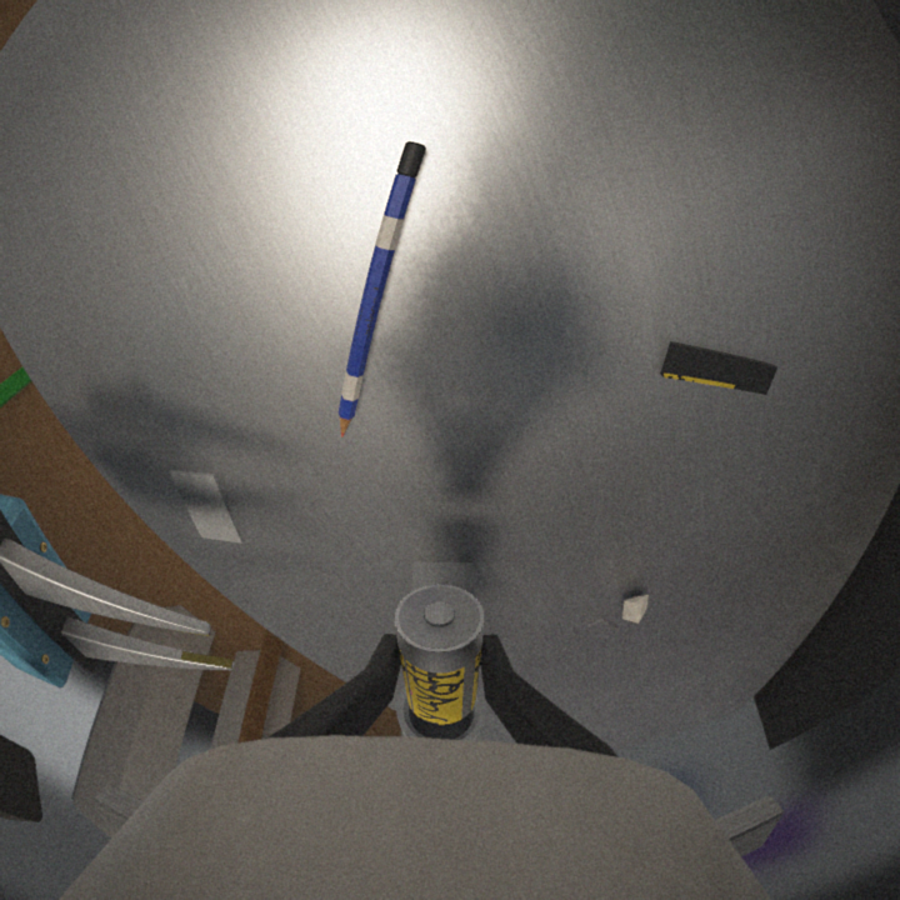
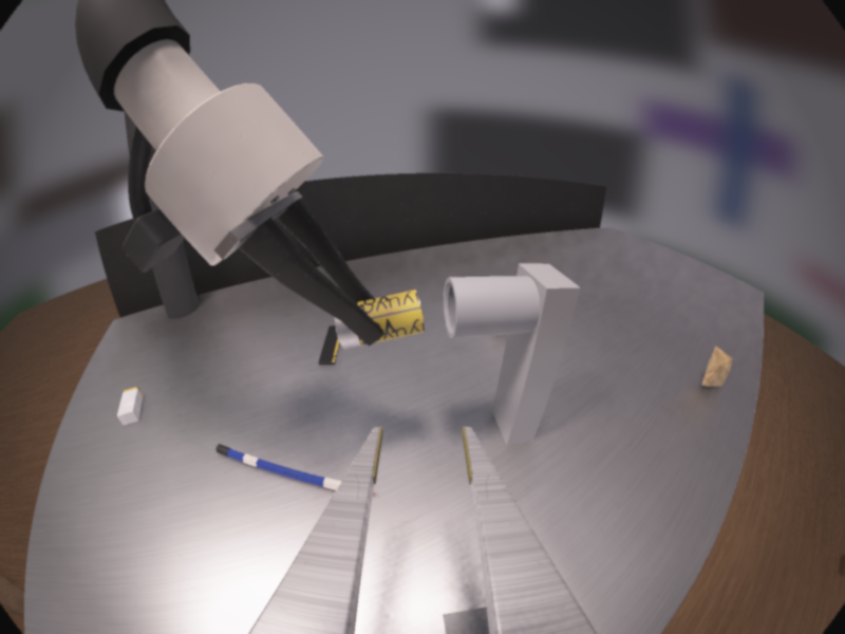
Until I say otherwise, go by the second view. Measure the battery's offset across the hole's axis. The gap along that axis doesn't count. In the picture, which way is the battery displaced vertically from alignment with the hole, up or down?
Down
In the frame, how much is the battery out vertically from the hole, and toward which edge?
0.9 mm, toward the bottom edge
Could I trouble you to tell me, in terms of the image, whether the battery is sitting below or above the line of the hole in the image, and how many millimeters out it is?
Below, 0.9 mm
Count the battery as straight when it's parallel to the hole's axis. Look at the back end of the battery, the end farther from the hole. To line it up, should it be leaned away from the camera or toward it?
Toward it
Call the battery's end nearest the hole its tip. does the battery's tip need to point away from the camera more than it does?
yes
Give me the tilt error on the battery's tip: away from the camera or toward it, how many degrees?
Toward the camera, 4°
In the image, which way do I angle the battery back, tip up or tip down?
Tip down
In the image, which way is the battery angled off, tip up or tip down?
Tip up
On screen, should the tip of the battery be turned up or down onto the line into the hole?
down
